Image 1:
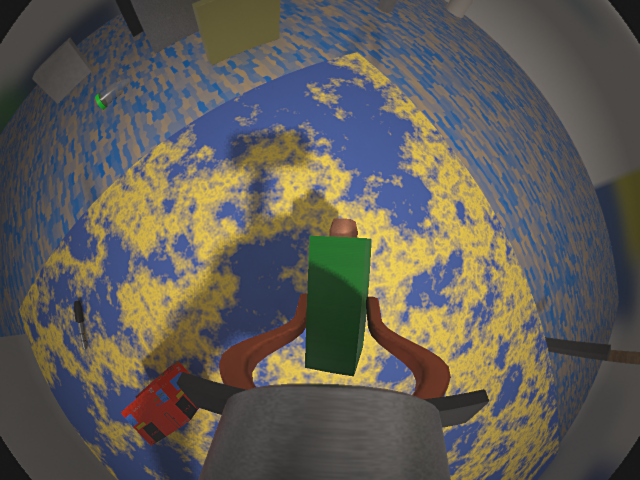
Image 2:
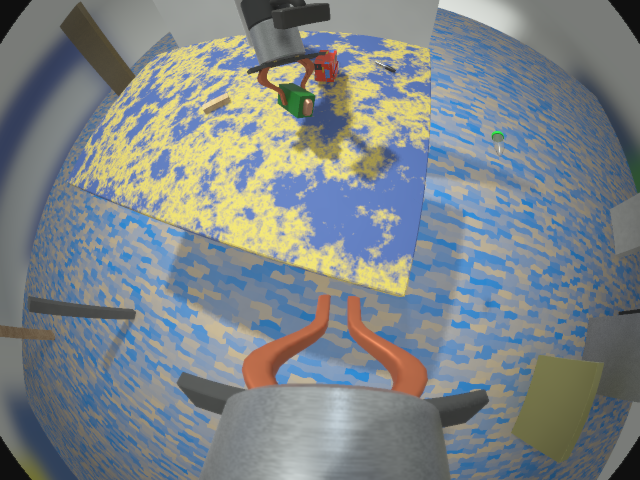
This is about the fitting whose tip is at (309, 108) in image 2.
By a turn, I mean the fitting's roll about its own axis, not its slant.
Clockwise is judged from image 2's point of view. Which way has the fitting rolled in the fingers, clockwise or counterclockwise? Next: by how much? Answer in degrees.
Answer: 12 degrees clockwise
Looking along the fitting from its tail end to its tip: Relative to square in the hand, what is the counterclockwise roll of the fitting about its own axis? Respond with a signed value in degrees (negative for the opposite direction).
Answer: 12
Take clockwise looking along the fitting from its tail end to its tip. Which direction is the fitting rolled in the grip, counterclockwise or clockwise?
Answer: counterclockwise
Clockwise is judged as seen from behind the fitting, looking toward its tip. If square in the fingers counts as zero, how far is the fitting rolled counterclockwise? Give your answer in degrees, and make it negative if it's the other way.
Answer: 12
